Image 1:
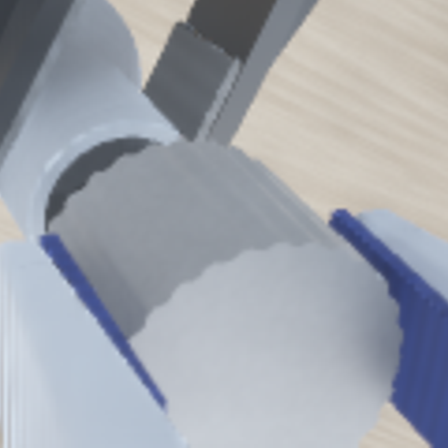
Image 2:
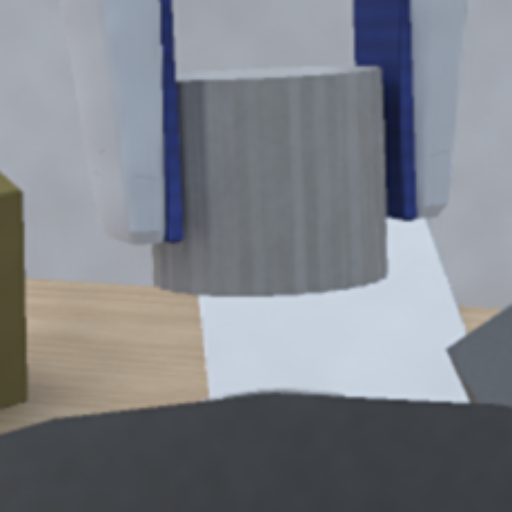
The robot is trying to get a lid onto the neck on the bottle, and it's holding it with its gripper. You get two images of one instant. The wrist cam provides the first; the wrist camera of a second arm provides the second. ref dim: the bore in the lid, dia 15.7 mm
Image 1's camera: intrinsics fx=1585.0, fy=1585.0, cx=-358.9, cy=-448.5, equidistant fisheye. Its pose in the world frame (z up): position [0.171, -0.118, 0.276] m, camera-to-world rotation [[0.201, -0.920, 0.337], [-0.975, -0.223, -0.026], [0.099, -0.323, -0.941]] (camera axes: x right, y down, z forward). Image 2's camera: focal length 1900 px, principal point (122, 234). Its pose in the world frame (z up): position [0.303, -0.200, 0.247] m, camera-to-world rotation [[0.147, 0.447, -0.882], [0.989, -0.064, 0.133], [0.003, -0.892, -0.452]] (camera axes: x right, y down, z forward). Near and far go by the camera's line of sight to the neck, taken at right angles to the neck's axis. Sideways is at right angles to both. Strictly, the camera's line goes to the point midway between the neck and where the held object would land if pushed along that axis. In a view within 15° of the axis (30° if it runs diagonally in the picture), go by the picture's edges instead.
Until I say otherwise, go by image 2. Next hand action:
It's lined up and straight, so push it straight on.
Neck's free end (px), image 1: (119, 208)
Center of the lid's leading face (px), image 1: (166, 268)
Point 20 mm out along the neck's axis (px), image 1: (211, 327)
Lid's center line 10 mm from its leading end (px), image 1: (216, 333)
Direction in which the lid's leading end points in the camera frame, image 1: [-0.03, -0.01, 1.00]
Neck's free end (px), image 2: (274, 405)
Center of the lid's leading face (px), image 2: (270, 278)
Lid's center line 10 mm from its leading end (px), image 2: (265, 160)
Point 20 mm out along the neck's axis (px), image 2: (265, 170)
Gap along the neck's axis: 11 mm
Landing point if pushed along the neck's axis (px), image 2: (275, 405)
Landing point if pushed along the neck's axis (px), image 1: (119, 207)
